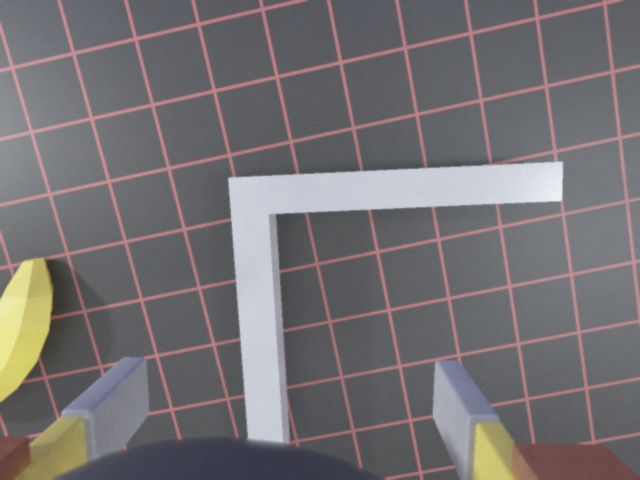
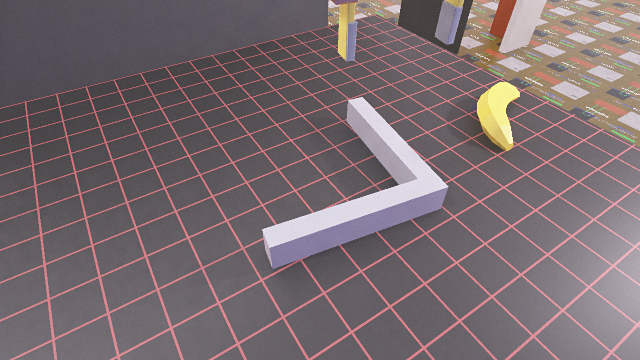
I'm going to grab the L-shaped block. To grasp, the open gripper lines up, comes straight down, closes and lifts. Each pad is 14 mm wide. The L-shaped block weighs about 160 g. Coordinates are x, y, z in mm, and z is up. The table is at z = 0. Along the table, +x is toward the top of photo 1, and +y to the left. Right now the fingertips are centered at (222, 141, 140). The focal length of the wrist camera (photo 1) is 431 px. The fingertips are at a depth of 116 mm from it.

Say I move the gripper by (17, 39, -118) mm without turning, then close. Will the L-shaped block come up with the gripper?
Yes
